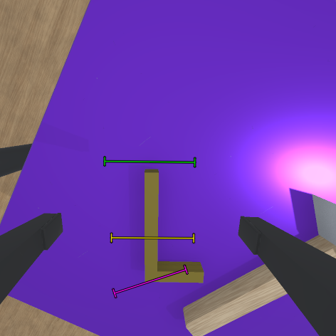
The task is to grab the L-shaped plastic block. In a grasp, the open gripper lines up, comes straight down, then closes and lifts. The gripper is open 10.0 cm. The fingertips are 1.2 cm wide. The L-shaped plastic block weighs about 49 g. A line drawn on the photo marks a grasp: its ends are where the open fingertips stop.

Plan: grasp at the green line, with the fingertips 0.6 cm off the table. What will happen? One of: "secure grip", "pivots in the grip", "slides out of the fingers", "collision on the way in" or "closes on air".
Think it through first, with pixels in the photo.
Open fingertips: [104, 161] and [194, 162]
Way in: clear.
Between the pads: nothing. They close 0.3 cm to the side of it.
Answer: closes on air
